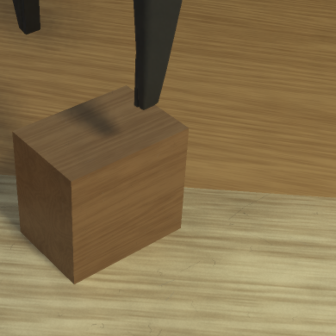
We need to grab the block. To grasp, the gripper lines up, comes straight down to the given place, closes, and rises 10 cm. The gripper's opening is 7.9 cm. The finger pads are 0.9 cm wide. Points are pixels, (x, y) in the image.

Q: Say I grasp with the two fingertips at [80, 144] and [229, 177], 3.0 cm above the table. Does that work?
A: No
